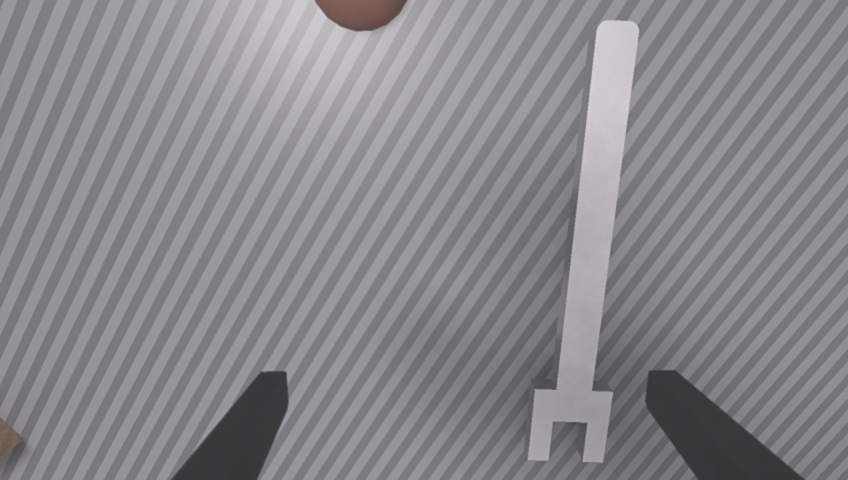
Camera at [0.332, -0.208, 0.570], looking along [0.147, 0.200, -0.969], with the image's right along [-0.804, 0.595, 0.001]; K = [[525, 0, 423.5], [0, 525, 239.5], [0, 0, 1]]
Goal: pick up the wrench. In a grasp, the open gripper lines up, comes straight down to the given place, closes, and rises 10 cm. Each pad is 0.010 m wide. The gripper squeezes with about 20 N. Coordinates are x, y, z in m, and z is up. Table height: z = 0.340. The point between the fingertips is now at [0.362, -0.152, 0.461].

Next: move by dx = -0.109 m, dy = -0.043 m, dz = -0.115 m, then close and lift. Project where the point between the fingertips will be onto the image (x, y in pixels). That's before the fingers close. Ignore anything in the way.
[606, 10]

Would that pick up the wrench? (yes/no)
no
